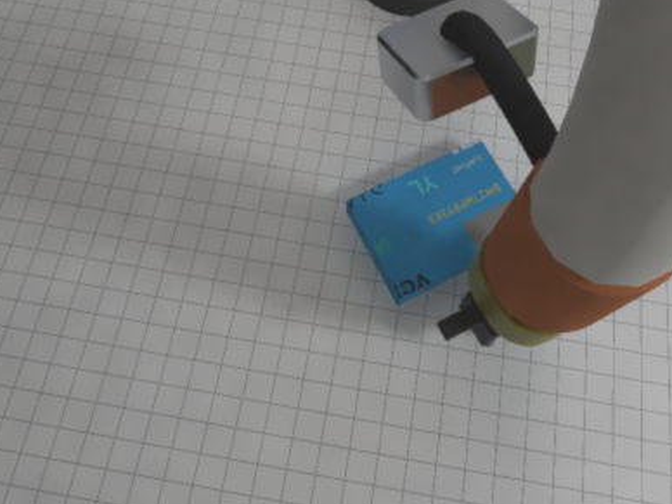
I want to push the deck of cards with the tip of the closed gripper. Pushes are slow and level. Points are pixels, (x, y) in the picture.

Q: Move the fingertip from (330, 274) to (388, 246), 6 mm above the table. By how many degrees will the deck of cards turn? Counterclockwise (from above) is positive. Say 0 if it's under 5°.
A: 0
